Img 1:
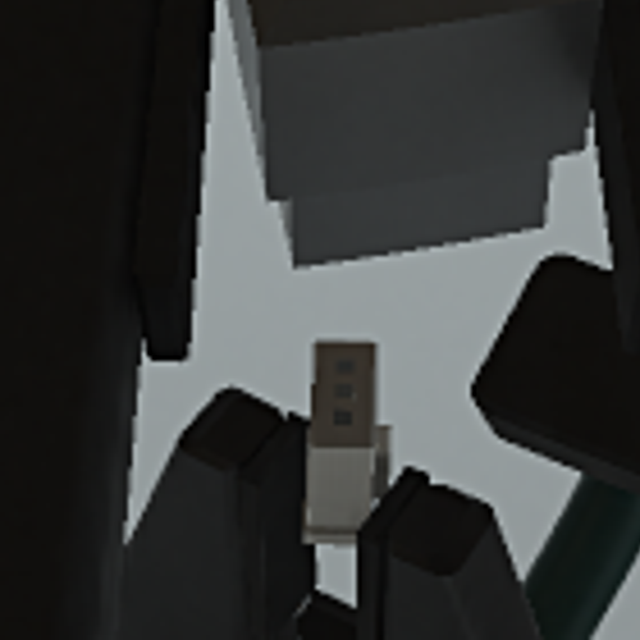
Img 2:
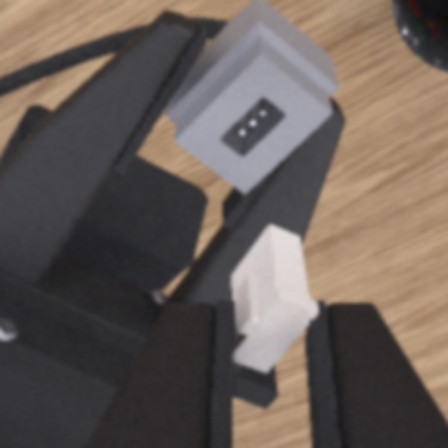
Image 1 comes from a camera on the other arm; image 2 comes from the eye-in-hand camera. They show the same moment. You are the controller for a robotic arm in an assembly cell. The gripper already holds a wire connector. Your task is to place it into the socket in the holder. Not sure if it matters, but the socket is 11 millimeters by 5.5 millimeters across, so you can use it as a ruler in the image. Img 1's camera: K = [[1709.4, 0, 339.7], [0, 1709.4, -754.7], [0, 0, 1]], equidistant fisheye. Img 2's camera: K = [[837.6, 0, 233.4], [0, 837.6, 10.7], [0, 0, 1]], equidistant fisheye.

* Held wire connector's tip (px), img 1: (344, 391)
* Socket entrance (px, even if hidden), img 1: (385, 128)
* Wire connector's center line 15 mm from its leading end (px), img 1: (339, 481)
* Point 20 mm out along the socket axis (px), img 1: (383, 296)
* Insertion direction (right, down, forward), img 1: [-0.01, -0.94, -0.33]
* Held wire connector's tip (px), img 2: (265, 256)
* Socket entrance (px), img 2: (252, 127)
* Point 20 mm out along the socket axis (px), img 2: (255, 194)
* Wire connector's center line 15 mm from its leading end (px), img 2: (272, 331)
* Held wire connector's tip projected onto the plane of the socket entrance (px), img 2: (259, 147)
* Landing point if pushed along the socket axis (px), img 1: (339, 158)
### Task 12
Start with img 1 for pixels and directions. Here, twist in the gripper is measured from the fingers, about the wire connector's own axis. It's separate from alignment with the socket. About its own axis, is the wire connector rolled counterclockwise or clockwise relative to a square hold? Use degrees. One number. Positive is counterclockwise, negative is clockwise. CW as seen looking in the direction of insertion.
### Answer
-30
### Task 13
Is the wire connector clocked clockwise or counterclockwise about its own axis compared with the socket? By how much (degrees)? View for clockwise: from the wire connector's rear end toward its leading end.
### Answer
Counterclockwise, 12 degrees
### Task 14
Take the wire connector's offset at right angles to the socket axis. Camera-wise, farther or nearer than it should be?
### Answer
Nearer
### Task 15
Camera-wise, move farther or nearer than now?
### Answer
Farther
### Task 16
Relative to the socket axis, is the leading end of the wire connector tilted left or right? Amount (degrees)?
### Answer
Right, 2 degrees
